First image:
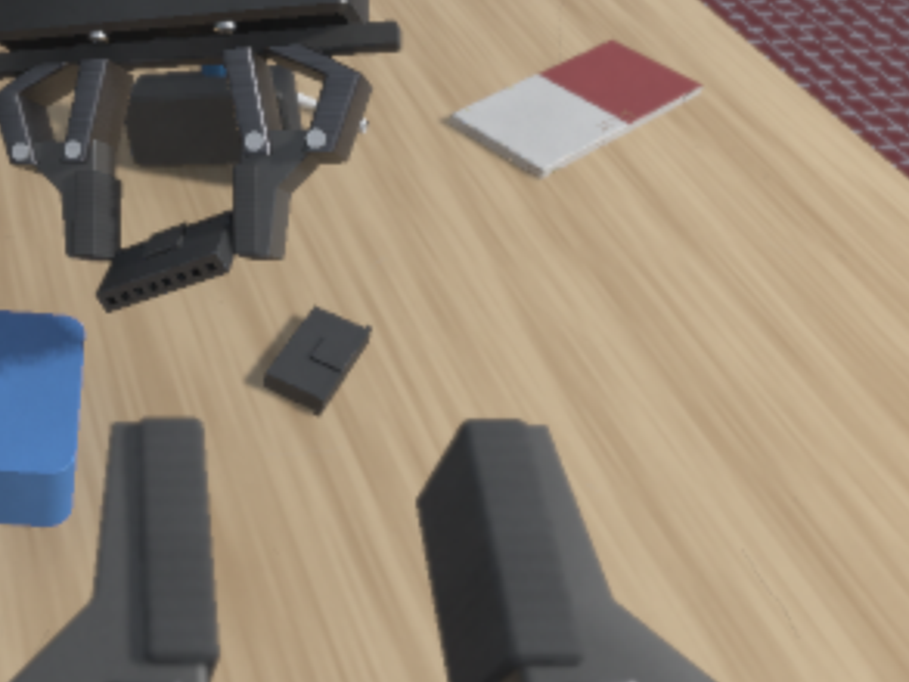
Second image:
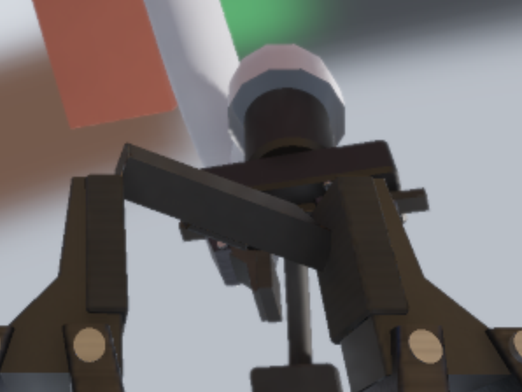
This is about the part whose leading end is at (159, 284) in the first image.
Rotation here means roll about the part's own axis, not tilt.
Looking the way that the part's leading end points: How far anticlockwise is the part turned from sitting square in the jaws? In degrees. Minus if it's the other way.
-20
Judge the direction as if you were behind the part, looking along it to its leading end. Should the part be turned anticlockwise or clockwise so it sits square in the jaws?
anticlockwise
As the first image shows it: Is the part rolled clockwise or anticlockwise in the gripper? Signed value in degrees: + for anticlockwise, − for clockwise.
20
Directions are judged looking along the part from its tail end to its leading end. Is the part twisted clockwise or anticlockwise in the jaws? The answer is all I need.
clockwise
